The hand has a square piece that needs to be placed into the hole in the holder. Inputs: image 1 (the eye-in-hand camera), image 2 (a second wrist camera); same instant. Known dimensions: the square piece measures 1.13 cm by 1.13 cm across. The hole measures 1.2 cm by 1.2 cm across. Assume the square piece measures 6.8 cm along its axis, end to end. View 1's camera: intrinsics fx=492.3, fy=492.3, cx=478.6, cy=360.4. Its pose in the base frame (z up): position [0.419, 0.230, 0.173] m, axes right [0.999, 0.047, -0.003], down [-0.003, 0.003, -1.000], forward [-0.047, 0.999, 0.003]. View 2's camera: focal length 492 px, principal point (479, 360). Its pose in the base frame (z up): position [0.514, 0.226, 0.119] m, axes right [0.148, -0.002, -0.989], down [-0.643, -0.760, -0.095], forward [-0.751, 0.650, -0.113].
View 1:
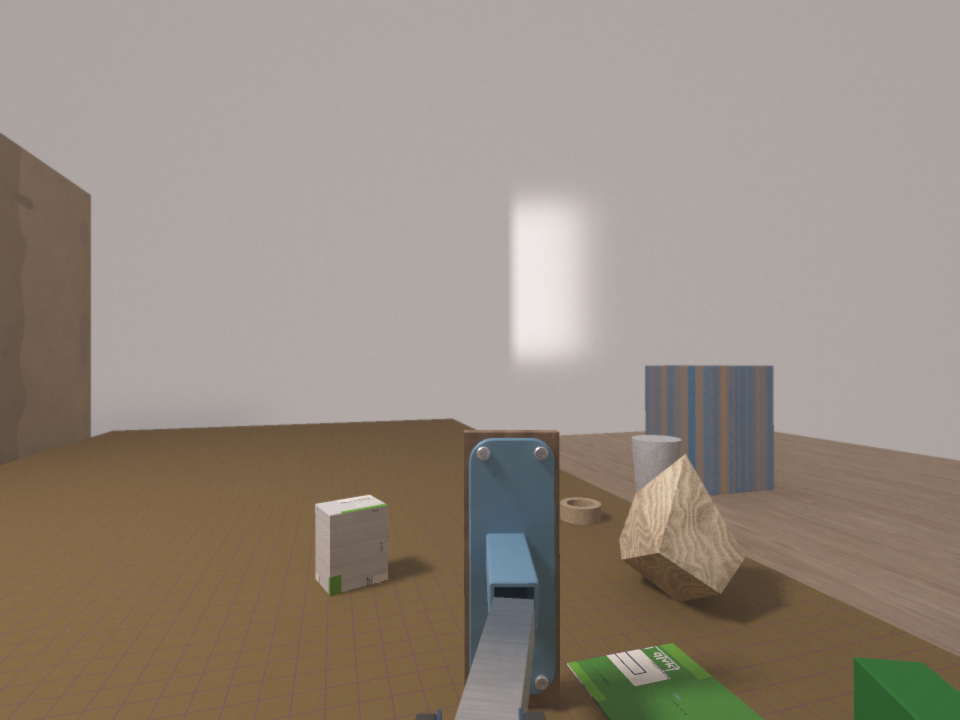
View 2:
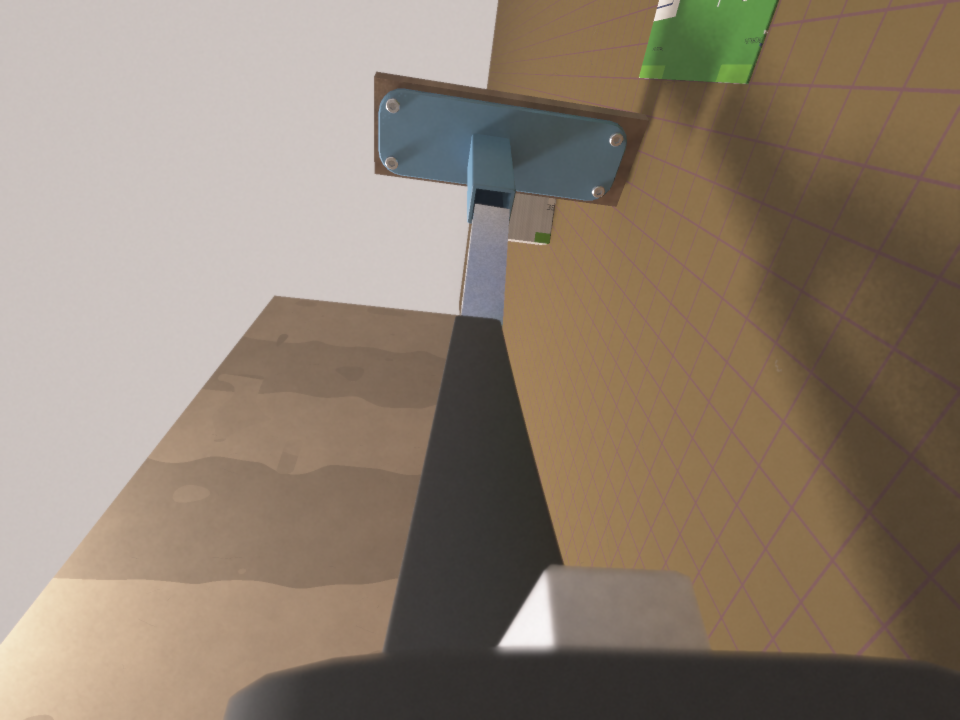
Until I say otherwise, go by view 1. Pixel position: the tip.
(514, 618)
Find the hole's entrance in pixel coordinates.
(514, 607)
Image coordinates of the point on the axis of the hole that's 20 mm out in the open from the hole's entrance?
(520, 646)
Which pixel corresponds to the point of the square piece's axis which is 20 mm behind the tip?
(506, 656)
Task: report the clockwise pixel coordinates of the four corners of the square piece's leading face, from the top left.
(493, 596), (534, 599), (534, 641), (494, 638)
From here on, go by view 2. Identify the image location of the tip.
(489, 219)
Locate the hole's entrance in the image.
(490, 207)
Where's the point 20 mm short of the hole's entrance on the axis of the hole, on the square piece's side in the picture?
(492, 239)
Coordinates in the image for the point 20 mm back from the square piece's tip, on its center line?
(485, 262)
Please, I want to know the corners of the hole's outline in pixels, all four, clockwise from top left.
(476, 188), (511, 193), (504, 224), (471, 220)
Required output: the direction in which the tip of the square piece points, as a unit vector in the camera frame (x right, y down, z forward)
[0.07, -0.82, 0.57]
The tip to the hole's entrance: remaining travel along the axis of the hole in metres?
0.007 m
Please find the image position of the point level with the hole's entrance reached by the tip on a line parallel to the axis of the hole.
(489, 208)
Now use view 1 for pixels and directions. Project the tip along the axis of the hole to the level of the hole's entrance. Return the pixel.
(512, 605)
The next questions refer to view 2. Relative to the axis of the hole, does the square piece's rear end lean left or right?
Left
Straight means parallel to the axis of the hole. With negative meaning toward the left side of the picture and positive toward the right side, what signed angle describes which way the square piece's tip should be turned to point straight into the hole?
-5°
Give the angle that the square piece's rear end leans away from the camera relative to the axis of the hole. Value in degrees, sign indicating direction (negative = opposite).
9
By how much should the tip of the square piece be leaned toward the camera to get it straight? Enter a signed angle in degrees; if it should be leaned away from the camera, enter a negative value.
-9°
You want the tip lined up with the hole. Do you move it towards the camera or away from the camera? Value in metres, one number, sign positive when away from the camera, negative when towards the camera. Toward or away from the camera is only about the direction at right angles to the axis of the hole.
-0.001
